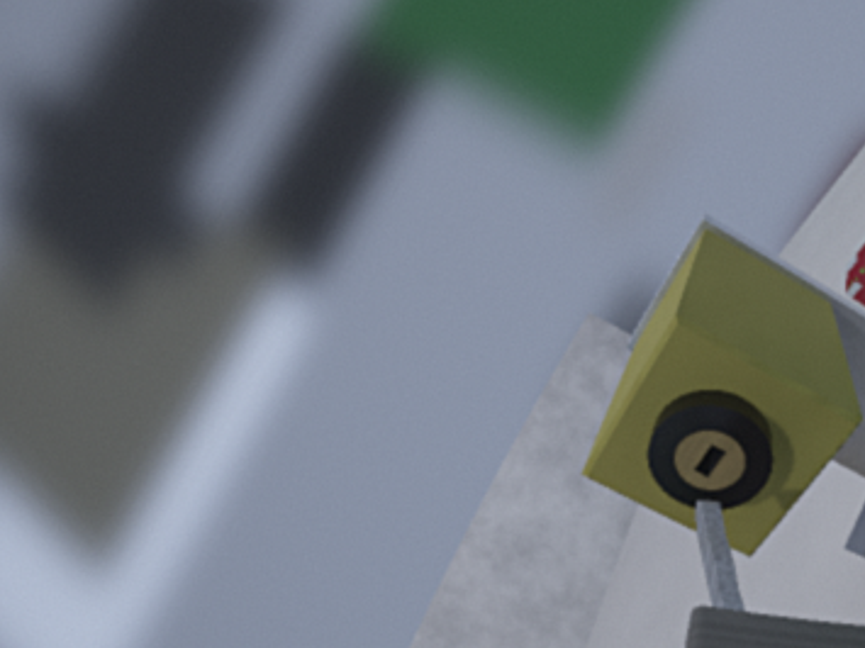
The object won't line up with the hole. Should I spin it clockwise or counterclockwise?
Spin it 21° clockwise.

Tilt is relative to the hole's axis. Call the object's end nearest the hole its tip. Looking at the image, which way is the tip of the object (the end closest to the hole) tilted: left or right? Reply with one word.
left

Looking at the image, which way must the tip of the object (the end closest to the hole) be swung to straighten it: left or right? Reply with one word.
right

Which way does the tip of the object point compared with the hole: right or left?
Left
